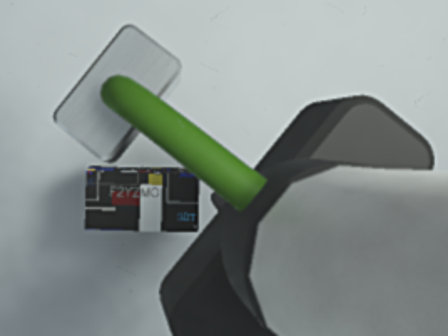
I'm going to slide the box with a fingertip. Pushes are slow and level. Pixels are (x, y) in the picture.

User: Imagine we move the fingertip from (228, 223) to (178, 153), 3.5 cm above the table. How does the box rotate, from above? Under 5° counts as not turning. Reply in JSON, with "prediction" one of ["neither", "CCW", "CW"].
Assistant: {"prediction": "CCW"}

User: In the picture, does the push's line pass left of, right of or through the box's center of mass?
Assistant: Right of it

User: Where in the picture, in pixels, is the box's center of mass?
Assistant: (139, 196)

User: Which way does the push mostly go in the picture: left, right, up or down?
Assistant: up
